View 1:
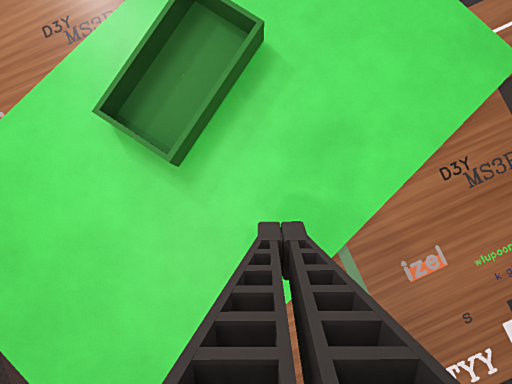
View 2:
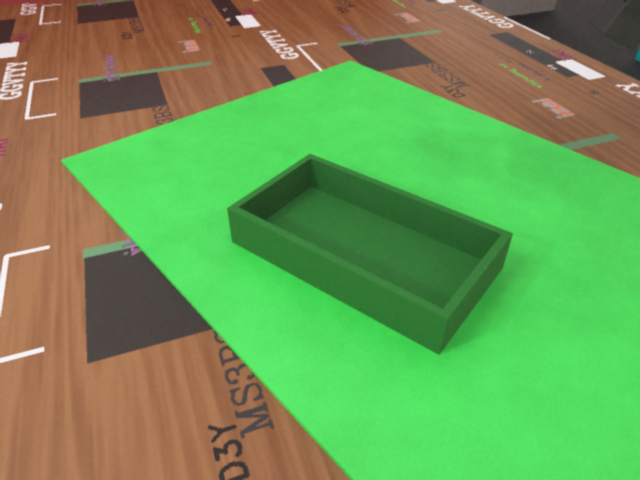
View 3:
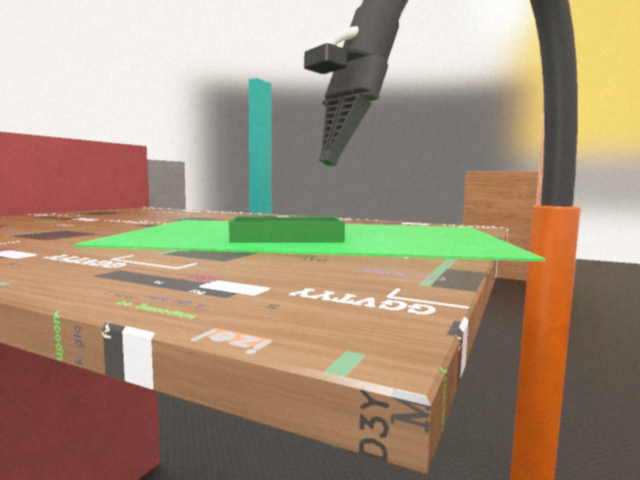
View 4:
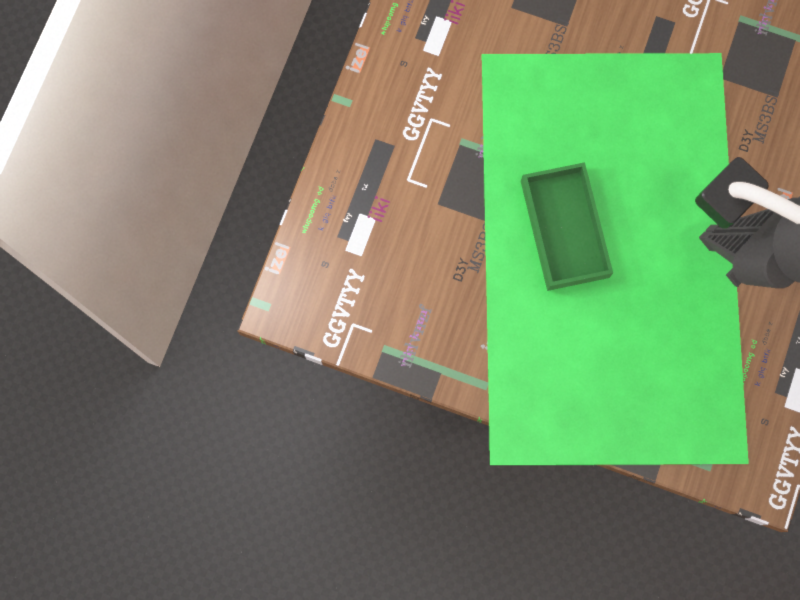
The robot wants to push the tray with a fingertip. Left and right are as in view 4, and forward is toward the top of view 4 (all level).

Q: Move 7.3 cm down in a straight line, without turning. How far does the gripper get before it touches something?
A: All the way
